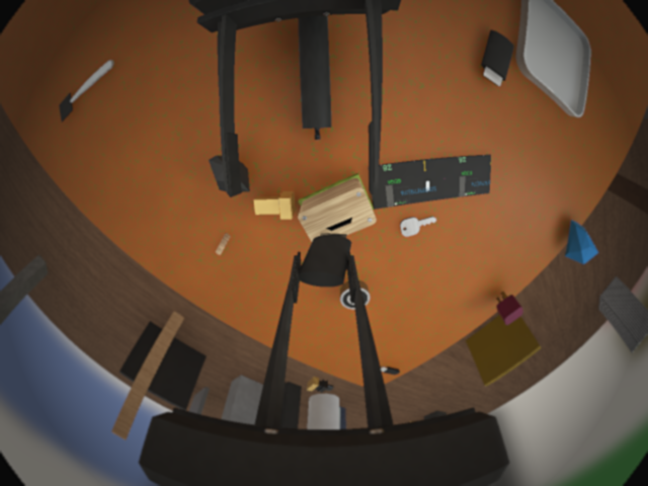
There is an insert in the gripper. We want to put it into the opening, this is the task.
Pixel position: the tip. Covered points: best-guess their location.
[334, 235]
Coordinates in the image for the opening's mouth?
[340, 224]
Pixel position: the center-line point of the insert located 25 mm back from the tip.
[328, 251]
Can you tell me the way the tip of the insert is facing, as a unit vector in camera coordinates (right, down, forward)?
[0.20, -0.55, 0.81]
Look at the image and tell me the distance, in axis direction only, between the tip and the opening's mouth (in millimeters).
4.5
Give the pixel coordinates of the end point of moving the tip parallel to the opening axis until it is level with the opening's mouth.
[334, 232]
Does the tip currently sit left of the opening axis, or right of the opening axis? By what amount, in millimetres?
5.8 mm left
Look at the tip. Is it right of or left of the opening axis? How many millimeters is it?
5.8 mm left
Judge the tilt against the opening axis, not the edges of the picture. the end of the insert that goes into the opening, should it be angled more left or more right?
left
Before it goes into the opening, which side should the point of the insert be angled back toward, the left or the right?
It should be angled back toward the left.
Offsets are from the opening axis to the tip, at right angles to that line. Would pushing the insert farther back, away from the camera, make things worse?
Yes
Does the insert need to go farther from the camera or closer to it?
Closer to the camera, by 7.3 mm.
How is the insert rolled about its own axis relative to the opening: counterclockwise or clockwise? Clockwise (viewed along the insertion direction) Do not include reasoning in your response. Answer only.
clockwise
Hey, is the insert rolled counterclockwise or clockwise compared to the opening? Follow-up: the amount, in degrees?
22.7 degrees clockwise
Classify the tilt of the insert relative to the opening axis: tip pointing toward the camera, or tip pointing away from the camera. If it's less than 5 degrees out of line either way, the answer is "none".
none
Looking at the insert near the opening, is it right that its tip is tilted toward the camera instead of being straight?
Yes
